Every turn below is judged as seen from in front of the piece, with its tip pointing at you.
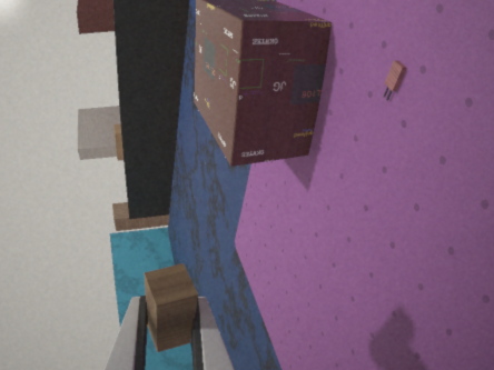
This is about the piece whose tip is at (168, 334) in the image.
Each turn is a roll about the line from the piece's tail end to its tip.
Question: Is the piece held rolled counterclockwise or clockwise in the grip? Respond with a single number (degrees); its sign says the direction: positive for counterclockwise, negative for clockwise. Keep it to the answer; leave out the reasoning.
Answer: -19
